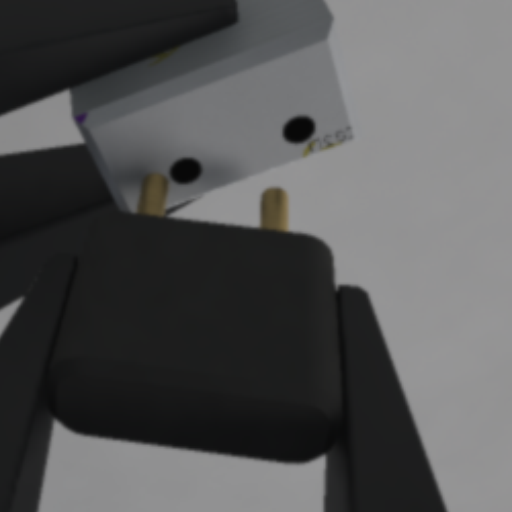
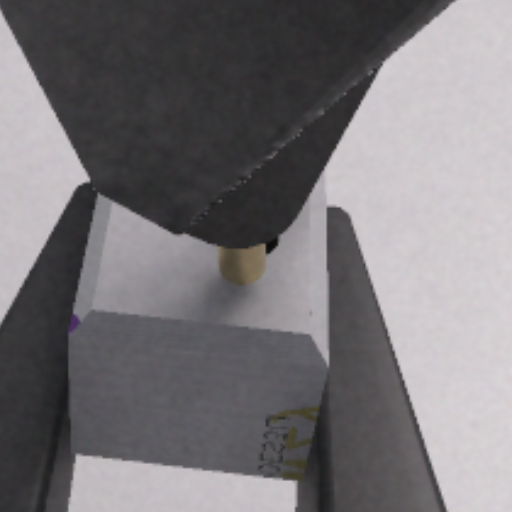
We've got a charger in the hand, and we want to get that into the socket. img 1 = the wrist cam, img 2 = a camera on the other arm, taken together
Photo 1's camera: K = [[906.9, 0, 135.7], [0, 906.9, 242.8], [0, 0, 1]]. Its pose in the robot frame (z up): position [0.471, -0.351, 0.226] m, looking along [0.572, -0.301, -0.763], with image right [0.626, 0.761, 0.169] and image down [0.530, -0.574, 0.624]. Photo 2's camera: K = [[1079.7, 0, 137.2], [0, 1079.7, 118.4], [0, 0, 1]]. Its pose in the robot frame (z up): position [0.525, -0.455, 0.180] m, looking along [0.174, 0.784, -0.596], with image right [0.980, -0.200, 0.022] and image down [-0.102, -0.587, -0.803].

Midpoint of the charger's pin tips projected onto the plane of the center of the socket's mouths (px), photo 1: (211, 177)
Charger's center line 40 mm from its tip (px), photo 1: (195, 373)
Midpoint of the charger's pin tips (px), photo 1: (215, 189)
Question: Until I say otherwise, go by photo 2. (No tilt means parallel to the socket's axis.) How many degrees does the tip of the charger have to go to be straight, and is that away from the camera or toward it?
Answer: 12.2°, toward the camera
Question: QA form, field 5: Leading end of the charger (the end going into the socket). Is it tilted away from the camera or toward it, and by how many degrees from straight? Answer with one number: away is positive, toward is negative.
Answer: 12.2°
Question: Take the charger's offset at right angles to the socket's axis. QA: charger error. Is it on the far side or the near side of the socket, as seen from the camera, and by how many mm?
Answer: Near side, 5.8 mm
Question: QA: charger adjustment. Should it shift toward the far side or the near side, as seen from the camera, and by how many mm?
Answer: Far side, 5.8 mm
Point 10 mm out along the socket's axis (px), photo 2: (265, 94)
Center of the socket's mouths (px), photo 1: (241, 150)
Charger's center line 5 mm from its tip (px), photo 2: (286, 159)
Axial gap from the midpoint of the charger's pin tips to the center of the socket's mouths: 3.2 mm
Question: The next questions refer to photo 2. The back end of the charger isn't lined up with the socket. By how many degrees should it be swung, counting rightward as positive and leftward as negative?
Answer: +5.9°
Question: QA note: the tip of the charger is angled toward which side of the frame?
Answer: Right
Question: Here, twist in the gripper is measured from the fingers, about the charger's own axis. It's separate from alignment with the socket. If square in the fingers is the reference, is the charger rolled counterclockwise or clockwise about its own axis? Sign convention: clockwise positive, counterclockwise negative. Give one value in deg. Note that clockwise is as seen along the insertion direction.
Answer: 1.1
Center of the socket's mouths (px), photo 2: (255, 168)
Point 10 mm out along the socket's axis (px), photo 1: (254, 189)
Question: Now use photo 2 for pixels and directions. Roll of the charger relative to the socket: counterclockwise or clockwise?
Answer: Clockwise
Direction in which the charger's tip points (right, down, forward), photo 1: [0.13, -0.63, 0.77]
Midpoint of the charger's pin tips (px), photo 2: (286, 190)
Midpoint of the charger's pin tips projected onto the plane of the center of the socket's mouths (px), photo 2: (283, 213)
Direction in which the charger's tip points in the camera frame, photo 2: [0.12, 0.61, 0.78]
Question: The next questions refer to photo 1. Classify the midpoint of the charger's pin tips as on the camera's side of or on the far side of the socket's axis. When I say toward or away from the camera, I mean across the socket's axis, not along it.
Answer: Far side
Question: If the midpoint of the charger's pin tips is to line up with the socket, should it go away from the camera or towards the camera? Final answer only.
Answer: Towards
